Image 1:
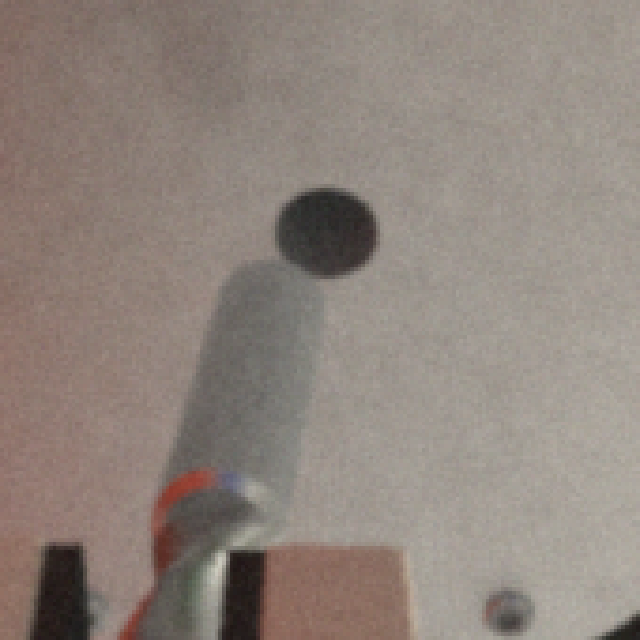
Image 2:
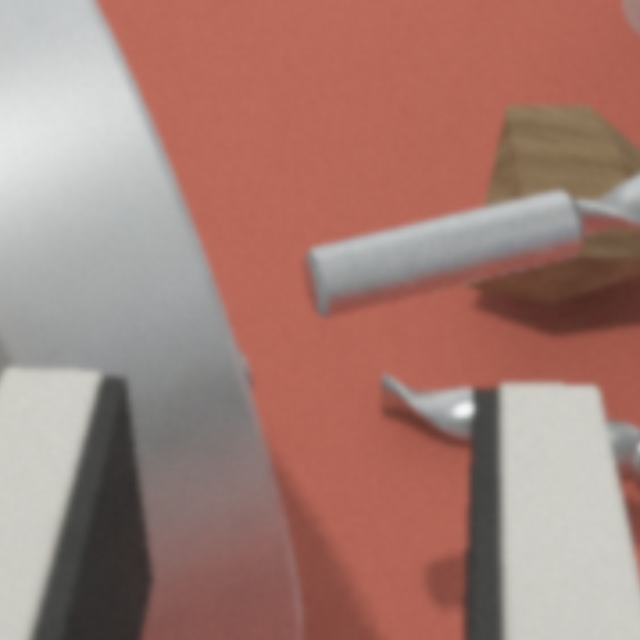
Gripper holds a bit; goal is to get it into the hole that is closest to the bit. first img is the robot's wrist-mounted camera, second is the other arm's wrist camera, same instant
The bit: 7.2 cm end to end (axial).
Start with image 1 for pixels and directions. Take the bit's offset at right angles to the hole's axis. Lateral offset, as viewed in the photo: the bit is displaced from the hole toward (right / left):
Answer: Left

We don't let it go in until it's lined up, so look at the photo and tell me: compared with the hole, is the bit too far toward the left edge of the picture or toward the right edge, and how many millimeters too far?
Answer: Toward the left edge, 4 mm

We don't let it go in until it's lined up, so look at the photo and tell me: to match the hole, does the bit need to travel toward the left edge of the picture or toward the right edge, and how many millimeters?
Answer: Toward the right edge, 4 mm

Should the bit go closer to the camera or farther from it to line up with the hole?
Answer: Farther

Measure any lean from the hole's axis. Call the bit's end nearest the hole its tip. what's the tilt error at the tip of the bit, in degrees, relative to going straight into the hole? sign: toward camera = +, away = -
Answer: -7°

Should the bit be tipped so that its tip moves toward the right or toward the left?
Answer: Its tip should move toward the left.

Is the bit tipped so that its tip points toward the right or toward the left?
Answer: Its tip points toward the right.

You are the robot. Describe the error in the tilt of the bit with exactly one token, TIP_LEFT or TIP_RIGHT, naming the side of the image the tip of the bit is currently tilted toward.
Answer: TIP_RIGHT
